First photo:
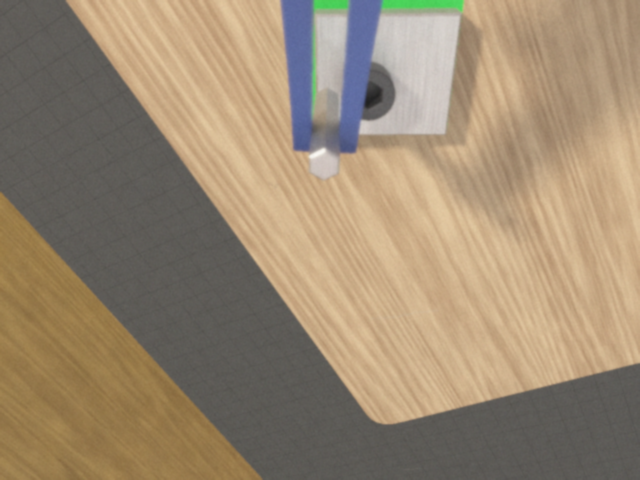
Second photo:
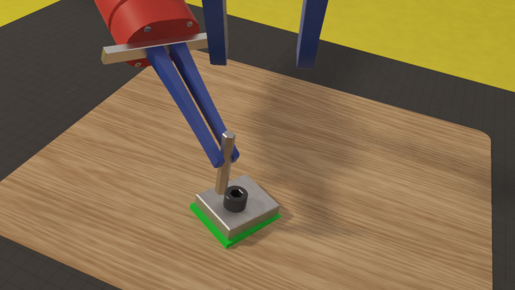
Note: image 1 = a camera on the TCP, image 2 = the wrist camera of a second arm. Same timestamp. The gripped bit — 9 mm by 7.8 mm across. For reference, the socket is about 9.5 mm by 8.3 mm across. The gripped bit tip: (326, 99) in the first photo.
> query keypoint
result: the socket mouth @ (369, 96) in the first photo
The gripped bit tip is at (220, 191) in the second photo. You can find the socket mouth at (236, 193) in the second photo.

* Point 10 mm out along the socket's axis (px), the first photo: (371, 105)
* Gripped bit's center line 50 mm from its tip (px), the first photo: (324, 161)
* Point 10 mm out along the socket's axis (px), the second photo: (238, 183)
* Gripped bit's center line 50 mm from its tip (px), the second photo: (228, 136)
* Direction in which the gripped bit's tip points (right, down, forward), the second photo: [-0.15, 0.80, 0.58]
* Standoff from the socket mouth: 7.5 mm
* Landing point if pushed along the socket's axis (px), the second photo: (219, 199)
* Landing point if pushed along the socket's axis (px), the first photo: (327, 93)

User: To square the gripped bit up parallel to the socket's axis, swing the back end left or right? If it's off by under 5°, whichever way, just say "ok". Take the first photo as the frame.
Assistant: ok

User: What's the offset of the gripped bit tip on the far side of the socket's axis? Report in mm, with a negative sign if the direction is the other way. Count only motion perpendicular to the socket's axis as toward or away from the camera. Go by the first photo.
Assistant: -2.6

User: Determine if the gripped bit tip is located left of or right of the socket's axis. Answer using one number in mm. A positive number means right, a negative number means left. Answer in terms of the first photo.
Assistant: -14.8

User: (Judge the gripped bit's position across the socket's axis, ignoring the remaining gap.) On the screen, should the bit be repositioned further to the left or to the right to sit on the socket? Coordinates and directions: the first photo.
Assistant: It should be repositioned further to the right.

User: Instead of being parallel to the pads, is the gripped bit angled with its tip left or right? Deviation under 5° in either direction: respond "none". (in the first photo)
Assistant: none

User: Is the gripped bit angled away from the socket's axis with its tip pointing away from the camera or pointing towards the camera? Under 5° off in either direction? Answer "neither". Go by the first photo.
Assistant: neither

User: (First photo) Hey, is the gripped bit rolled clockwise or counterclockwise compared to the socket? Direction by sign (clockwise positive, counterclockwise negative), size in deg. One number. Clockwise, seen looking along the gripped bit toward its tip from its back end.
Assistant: 3
